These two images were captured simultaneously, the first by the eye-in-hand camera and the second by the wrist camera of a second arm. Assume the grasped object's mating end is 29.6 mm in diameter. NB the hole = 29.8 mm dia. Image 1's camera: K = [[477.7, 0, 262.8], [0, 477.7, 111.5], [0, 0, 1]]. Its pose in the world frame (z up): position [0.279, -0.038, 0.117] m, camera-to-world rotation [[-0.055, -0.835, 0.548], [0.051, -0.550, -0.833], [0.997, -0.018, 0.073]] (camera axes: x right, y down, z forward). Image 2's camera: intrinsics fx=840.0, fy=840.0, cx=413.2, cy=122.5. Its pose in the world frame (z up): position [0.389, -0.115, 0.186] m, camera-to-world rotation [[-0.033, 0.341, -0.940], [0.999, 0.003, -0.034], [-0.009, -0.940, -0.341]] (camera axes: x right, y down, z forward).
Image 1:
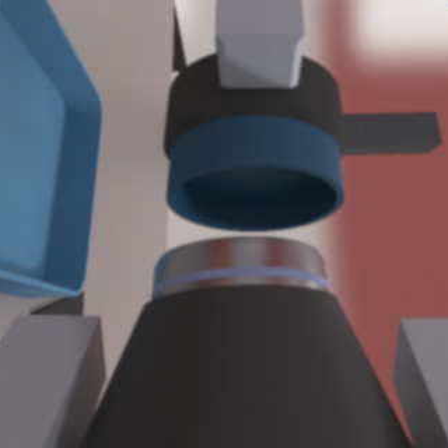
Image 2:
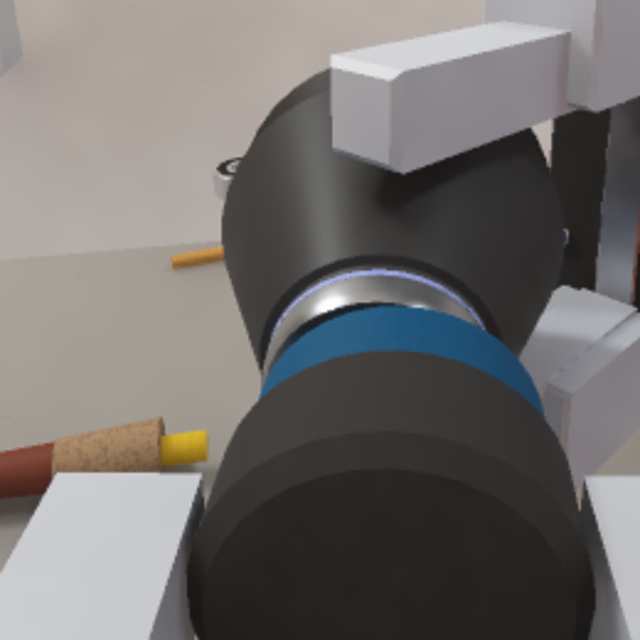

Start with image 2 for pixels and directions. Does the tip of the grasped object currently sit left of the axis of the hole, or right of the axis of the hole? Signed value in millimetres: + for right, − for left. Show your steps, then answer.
Leading end at (378, 401), hole at (400, 434)
Gap along the axis ≈ 9.6 mm
Pushed straight in, it lands at (372, 454)
Its miss has a component of 25.7 px left
Scale that way ≈ 8.96 px/mm
Offset = 25.7 / 8.96 = 2.9 mm
Answer: -2.9

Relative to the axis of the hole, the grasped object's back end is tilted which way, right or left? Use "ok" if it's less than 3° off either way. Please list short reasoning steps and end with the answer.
Leading end at (378, 401)
50 mm back along its center line: (394, 220)
If it were straight, that would be at (396, 228)
The difference has a component of 2.5 px left
At about 5.57 px/mm, that's 2.5 / 5.57 = 0.4 mm
Its back end leans asin(0.4 / 50) = 0° that way
Answer: ok

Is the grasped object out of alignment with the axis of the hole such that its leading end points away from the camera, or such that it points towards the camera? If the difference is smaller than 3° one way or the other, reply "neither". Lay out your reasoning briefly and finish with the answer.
Leading end at (378, 401)
50 mm back along its center line: (394, 220)
If it were straight, that would be at (396, 228)
The difference has a component of 8.3 px towards the camera
At about 5.1 px/mm, that's 8.3 / 5.1 = 1.6 mm
Its back end leans asin(1.6 / 50) = 2° that way, so its leading end points away from the camera
Answer: neither

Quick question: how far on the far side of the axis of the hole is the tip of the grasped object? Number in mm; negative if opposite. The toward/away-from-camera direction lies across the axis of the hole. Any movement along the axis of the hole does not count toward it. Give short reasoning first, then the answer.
Image 2: leading end at (378, 401), hole at (400, 434)
Image 1: leading end at (240, 261), hole at (255, 203)
Let g be the gap along the axis, d the offset away from image 2's camera, and s the offset to the right in image 2
s ≈ -2.9 mm
In image 2 it looks 3.7 mm out along the axis: 0.62 g - 0.79 d - 0.02 s = 3.7
In image 1 it looks 10.1 mm out along the axis: 0.93 g + 0.02 d - 0.38 s = 10.1
Solving: g = 9.6 mm, d = 2.9 mm
Answer: 2.9

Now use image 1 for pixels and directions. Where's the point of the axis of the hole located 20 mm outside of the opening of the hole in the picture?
(256, 321)

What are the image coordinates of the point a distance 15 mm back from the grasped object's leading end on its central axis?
(242, 356)

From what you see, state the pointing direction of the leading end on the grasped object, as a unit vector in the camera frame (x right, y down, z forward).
[-0.05, -0.84, 0.54]

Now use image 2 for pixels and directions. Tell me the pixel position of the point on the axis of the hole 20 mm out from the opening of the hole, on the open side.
(406, 336)

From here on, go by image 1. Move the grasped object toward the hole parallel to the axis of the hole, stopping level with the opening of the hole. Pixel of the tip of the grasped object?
(240, 209)
